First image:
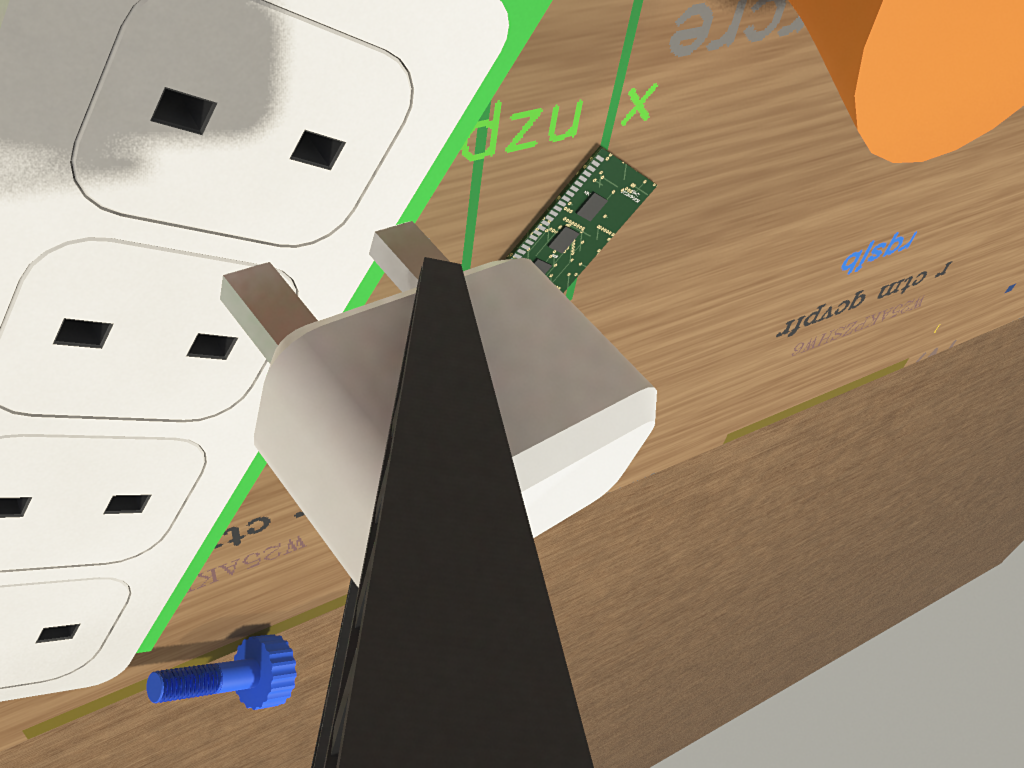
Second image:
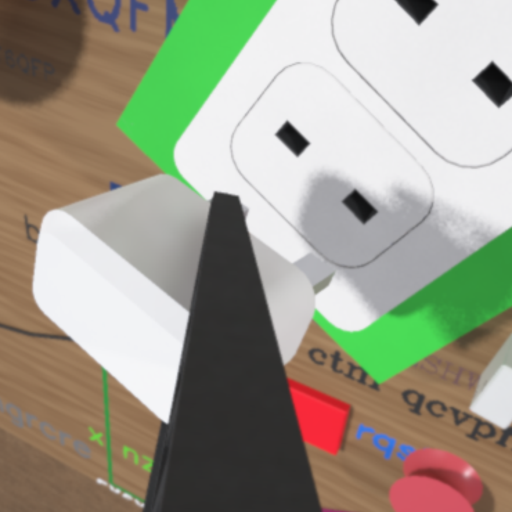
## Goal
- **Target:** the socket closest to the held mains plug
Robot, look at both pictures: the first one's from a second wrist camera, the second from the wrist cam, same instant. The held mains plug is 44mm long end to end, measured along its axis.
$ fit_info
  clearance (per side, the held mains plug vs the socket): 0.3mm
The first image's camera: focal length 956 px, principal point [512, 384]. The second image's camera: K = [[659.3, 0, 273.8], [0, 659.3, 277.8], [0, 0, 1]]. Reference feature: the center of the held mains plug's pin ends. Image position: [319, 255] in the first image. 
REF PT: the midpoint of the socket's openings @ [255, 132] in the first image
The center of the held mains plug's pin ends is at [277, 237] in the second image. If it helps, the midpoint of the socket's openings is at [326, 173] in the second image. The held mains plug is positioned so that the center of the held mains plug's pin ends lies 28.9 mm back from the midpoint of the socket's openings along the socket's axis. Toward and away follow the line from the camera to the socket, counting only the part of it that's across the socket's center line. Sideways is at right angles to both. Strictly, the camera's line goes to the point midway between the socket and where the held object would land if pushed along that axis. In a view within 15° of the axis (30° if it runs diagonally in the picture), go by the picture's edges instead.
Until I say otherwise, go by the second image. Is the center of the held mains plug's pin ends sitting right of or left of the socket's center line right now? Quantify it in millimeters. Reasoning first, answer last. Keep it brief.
Tip at [277, 237], socket at [326, 173]
Gap along the axis ≈ 28.9 mm
Pushed straight in, it lands at [333, 178]
Its miss has a component of 8.7 px right
Scale that way ≈ 4.33 px/mm
Offset = 8.7 / 4.33 = 2.0 mm
Answer: Right, 2.0 mm

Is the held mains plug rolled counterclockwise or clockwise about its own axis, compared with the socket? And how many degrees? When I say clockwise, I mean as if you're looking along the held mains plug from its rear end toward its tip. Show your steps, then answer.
Across its tip, its midline runs from [225, 199] to [333, 277]
Matched to the socket, that would run from [235, 181] to [321, 293]
So it's rolled about 21° counterclockwise
Answer: Counterclockwise, 21 degrees

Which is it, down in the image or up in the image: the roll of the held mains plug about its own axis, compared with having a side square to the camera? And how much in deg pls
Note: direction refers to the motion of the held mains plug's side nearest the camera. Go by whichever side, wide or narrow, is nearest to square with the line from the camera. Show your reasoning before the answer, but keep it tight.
Across its tip, its midline runs from [225, 199] to [333, 277]
Square to the camera, that would run from [244, 173] to [311, 299]
So it's rolled about 33° up in the image
Answer: Up, 33 degrees

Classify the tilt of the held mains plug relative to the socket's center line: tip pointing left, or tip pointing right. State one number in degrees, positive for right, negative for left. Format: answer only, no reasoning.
+12

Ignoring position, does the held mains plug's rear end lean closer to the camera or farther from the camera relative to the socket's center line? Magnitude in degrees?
Closer, 1 degree
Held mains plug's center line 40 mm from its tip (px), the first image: [514, 484]
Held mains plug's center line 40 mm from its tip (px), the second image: [128, 317]
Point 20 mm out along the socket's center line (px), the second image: [288, 211]
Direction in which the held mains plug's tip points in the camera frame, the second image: [0.58, -0.36, 0.73]
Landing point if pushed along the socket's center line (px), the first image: [241, 130]
